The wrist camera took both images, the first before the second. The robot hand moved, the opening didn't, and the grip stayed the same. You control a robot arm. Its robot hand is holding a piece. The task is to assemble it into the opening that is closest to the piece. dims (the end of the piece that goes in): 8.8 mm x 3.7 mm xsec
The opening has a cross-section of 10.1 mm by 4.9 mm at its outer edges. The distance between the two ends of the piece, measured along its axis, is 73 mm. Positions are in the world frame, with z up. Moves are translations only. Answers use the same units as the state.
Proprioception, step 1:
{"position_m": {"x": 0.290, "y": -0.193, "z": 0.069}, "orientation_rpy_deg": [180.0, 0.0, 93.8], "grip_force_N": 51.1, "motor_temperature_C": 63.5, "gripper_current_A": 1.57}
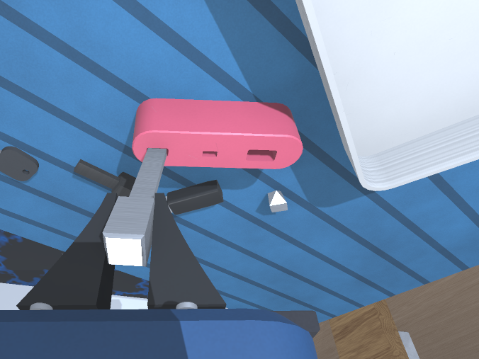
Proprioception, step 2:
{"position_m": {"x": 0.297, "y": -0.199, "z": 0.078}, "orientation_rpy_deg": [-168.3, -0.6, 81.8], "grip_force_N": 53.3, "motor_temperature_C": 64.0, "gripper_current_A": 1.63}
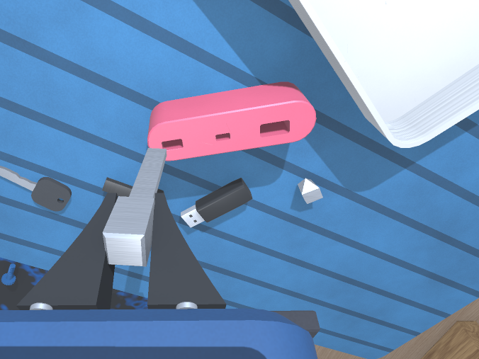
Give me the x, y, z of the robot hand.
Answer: {"x": 0.297, "y": -0.199, "z": 0.078}

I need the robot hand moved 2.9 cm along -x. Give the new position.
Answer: {"x": 0.268, "y": -0.199, "z": 0.078}
